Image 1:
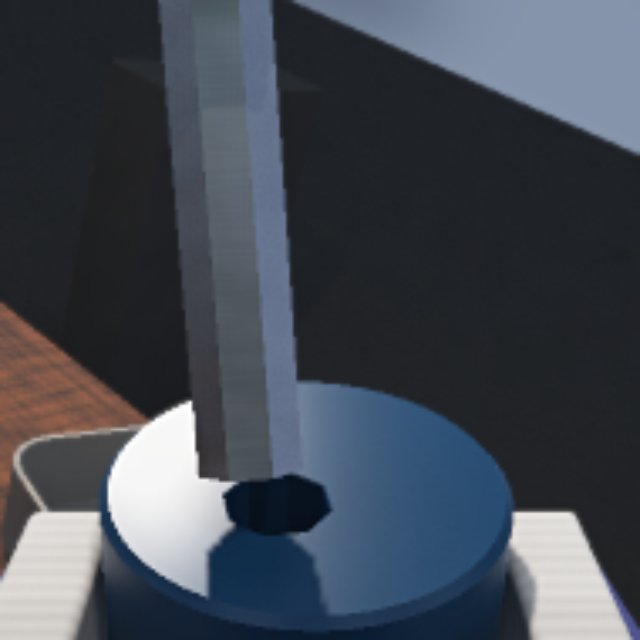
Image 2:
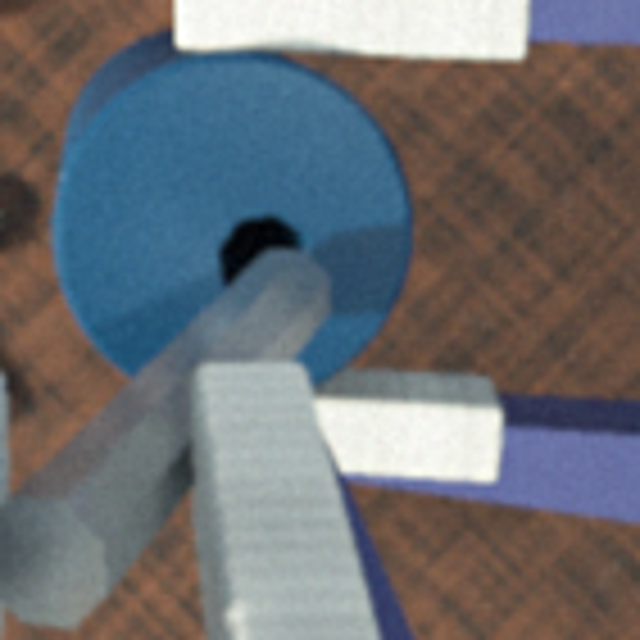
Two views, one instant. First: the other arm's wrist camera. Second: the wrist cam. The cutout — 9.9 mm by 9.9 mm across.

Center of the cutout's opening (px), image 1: (277, 502)
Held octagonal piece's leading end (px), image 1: (250, 468)
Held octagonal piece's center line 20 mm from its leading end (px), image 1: (234, 255)
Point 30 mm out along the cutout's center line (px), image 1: (282, 215)
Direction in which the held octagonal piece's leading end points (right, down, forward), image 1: [0.07, 0.99, 0.15]
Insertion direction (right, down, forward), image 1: [-0.03, 0.86, 0.50]
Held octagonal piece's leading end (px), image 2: (287, 292)
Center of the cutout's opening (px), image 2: (264, 260)
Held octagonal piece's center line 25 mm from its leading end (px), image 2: (222, 364)
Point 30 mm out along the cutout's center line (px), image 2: (298, 319)
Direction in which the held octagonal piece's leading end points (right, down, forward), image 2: [0.35, -0.21, 0.91]
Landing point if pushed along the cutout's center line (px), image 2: (281, 282)
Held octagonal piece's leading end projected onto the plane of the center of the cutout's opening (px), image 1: (250, 514)
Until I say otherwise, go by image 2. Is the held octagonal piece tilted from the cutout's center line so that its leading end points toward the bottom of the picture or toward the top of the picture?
Up
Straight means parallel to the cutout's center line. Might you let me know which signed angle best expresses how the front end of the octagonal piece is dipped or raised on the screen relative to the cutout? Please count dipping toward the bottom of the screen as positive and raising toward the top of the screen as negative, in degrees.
-5°
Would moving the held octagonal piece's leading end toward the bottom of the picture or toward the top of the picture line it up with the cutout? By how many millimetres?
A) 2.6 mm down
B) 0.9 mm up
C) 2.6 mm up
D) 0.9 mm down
C
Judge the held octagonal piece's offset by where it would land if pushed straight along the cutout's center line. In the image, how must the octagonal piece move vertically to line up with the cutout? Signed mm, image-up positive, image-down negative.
+2.6 mm
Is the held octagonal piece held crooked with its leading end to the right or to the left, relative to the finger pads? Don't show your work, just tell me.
Right
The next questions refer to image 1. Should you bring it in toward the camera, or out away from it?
Out away from it
